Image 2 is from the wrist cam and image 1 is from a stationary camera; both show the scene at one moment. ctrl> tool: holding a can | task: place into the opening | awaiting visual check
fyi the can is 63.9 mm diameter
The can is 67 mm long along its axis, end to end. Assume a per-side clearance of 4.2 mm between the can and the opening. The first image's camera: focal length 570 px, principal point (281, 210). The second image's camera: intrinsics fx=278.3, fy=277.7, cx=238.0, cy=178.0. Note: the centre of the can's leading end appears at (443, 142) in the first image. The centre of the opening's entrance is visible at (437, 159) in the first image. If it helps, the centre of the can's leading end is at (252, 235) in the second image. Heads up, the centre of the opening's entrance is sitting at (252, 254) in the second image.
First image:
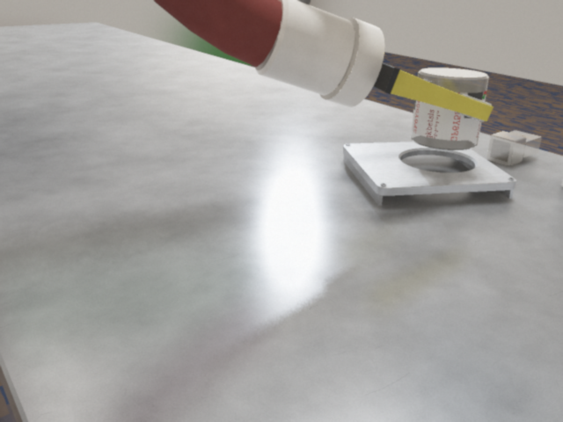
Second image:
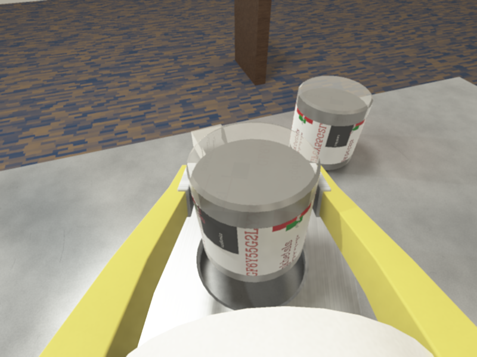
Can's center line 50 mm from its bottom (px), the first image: (450, 90)
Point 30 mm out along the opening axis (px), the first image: (441, 130)
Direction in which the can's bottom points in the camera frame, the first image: [-0.04, 0.93, 0.37]
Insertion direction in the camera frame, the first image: [-0.02, 0.91, 0.41]
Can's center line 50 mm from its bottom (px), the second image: (252, 181)
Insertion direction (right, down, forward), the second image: [0.00, 0.69, 0.73]
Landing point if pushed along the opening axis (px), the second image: (252, 249)
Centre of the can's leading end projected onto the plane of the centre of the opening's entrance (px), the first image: (441, 159)

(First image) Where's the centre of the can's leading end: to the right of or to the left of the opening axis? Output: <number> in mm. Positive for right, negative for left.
+3.3

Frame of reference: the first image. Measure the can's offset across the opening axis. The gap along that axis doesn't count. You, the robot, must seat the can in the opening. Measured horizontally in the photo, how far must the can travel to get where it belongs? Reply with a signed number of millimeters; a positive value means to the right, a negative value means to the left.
-3.3 mm

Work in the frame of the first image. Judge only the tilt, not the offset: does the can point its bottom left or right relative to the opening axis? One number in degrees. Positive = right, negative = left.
-0.3

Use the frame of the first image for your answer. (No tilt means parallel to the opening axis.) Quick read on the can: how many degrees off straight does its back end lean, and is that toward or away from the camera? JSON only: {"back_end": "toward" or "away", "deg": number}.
{"back_end": "away", "deg": 2.8}

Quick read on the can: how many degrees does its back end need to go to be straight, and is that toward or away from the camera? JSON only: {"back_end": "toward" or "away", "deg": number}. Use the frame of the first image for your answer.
{"back_end": "toward", "deg": 2.8}

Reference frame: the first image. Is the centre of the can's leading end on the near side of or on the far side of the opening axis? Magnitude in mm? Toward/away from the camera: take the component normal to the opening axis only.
Far side, 2.2 mm

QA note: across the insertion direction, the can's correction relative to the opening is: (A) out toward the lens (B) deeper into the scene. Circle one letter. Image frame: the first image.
A

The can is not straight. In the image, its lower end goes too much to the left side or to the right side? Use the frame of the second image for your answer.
right

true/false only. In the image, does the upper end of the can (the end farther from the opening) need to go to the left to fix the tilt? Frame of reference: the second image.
false
